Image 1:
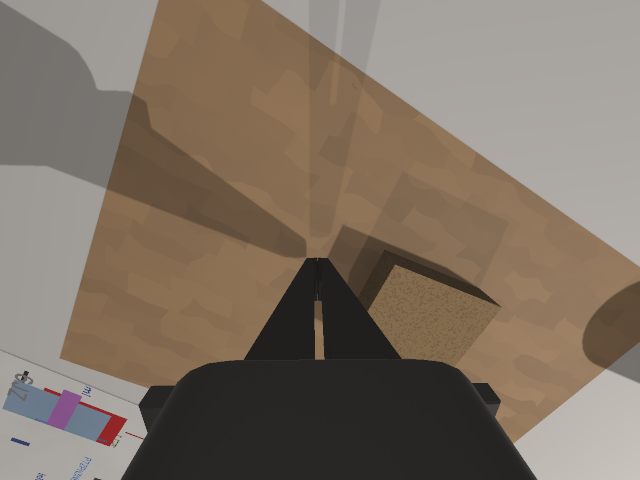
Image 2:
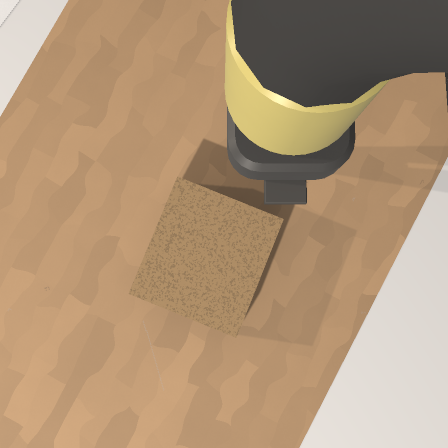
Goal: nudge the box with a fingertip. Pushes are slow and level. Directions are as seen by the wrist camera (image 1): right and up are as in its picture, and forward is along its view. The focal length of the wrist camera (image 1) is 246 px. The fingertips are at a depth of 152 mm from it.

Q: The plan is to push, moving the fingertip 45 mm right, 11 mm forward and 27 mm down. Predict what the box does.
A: It slides along with almost no turn.

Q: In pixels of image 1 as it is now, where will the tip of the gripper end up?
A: (385, 305)

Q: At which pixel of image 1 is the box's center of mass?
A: (413, 319)

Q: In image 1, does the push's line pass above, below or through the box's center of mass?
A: Through it

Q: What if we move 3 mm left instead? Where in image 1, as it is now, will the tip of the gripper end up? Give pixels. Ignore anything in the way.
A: (311, 266)

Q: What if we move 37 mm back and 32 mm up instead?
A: (316, 206)

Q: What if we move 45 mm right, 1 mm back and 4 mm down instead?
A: (390, 272)
